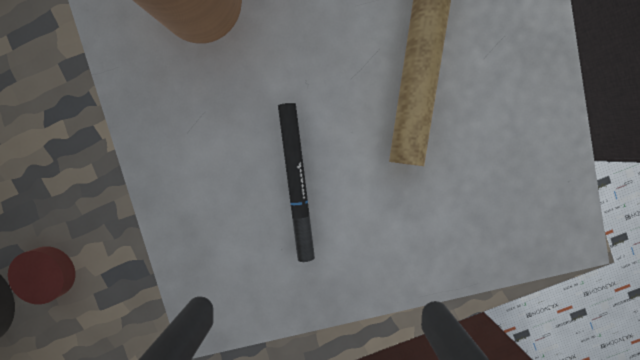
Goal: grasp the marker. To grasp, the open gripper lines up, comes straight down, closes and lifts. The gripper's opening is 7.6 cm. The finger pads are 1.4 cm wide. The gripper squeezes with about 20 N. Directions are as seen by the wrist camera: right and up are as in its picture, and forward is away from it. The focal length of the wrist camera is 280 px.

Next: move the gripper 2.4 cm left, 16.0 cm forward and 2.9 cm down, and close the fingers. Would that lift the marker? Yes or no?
No

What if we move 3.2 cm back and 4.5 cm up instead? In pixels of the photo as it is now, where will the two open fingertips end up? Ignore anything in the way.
(168, 197) and (464, 203)

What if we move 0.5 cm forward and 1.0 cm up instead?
(220, 279) and (415, 283)
